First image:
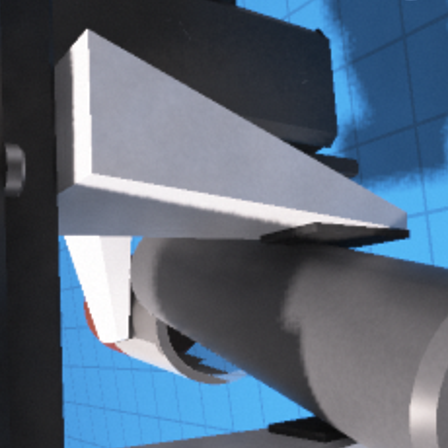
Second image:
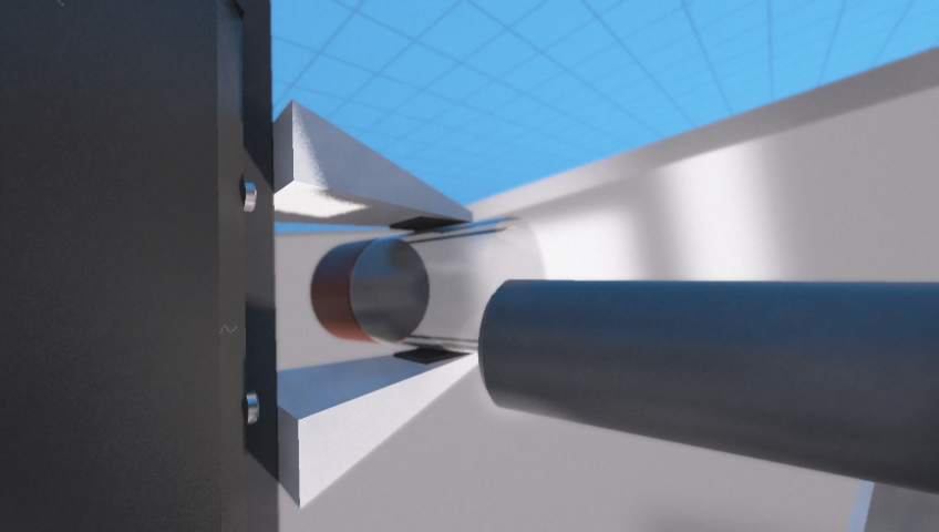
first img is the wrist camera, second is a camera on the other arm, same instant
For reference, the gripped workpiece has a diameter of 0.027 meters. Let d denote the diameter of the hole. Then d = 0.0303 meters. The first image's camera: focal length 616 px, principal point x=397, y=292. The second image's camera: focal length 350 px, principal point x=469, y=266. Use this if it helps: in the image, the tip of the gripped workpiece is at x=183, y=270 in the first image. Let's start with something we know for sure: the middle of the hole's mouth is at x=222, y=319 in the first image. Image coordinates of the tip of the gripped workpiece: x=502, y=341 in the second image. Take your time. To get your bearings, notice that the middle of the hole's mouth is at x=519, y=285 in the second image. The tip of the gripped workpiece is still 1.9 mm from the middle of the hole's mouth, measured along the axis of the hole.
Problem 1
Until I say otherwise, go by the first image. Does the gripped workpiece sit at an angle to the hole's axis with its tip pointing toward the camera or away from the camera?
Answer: away
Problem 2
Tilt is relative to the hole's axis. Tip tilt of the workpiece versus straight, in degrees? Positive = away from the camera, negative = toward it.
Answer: +1.7°
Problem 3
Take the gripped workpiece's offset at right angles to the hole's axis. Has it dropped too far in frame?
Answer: No
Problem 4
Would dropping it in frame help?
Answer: Yes
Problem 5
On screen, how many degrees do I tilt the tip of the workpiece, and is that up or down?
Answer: 6.9°, down
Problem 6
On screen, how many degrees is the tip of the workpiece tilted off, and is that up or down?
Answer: 6.9°, up
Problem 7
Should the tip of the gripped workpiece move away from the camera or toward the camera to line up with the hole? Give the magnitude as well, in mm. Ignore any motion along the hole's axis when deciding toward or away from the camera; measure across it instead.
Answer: away, 13.3 mm
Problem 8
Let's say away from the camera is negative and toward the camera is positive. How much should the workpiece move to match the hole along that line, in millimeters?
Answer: -13.3 mm
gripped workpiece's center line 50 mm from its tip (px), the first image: x=272, y=305
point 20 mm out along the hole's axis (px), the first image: x=257, y=325
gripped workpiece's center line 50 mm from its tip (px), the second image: x=809, y=371
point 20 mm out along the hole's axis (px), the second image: x=600, y=283
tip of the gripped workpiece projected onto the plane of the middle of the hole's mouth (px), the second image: x=494, y=340
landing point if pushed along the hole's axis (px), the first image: x=180, y=270
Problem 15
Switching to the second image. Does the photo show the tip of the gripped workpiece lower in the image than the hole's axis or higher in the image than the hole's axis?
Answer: lower
